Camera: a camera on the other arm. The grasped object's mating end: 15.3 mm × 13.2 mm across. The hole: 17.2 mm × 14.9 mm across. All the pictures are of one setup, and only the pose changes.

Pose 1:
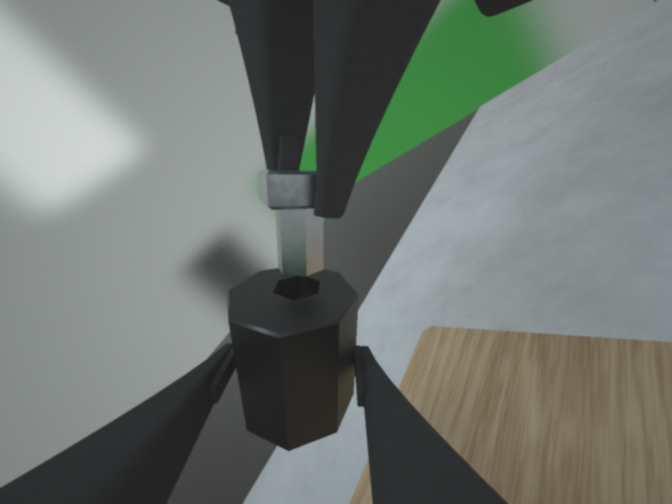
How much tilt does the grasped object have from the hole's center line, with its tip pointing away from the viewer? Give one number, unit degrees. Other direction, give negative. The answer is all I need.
-5.8
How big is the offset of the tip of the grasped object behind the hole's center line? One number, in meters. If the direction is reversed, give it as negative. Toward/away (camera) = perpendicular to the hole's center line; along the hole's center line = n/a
-0.001
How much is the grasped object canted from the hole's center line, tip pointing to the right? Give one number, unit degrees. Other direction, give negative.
-1.1
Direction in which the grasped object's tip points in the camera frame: [-0.02, 0.96, 0.28]
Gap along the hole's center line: 0.007 m

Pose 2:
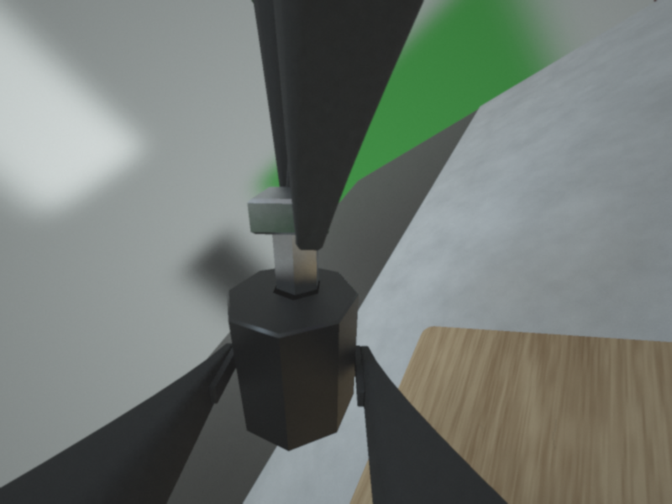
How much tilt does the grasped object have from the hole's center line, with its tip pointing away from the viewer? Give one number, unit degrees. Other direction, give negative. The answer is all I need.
0.0
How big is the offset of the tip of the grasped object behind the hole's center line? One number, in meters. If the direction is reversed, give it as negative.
0.000
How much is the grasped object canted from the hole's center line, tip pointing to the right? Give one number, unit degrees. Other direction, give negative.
0.0
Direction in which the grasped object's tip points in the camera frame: [-0.01, 0.92, 0.38]
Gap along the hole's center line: 0.001 m
